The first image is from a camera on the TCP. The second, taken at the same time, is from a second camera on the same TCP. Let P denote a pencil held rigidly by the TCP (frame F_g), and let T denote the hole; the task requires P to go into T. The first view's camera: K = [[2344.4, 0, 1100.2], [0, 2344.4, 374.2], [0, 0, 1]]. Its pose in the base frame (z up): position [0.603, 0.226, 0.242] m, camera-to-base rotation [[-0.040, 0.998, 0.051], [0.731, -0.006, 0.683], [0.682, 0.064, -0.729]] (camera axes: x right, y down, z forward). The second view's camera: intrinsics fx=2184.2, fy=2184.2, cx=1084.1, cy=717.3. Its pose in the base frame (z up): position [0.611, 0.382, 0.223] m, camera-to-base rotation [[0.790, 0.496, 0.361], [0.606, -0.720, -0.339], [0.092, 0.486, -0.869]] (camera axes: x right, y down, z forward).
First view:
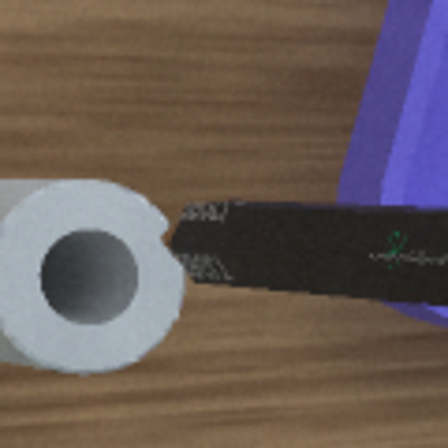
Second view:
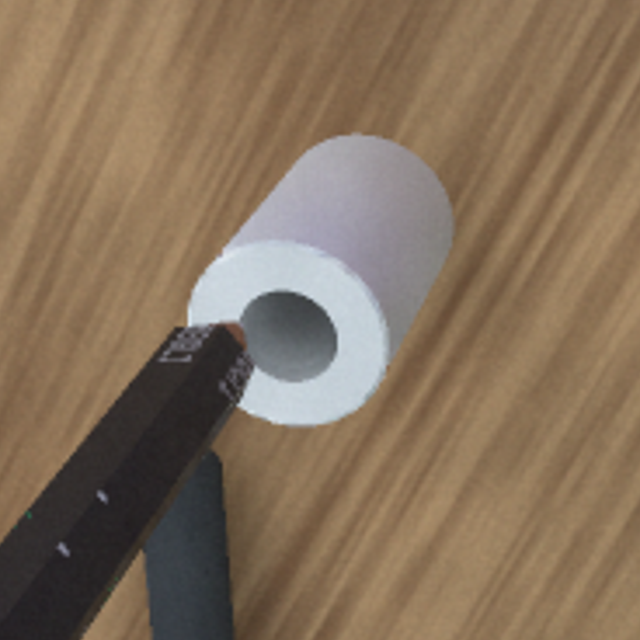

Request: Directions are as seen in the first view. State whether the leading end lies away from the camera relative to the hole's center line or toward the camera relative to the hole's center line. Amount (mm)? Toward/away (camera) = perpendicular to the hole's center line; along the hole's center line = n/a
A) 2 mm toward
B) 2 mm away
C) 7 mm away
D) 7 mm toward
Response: B
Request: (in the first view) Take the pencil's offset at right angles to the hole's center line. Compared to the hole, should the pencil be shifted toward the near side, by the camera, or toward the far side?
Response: Toward the near side, 2 mm.
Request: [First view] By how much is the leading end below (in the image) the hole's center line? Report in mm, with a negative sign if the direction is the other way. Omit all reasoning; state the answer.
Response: -4
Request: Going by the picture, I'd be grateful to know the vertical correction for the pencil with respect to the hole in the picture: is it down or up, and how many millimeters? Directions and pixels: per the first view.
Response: Down, 4 mm
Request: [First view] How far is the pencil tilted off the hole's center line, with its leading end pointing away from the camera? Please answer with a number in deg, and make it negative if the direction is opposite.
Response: -1
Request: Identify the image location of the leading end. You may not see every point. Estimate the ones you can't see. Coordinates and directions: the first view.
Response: (164, 238)
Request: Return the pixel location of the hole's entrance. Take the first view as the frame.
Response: (90, 277)
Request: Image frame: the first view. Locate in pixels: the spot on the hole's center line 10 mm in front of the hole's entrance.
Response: (134, 281)
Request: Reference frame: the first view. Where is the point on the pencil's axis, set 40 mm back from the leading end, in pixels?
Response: (389, 252)
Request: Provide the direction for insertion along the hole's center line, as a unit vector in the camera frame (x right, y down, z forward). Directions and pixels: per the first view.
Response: [-0.68, -0.06, 0.73]
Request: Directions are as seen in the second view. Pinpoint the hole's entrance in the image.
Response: (288, 336)
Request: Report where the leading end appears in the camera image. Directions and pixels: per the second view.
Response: (237, 324)
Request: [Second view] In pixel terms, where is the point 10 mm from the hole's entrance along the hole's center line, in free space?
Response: (260, 377)
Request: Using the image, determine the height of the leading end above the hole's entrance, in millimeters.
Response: 9 mm
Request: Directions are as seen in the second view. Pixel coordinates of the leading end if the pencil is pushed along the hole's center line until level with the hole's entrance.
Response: (264, 288)
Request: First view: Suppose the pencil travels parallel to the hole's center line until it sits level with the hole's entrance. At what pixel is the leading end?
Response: (122, 236)
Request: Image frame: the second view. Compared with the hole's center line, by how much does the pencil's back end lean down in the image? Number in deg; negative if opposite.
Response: 0
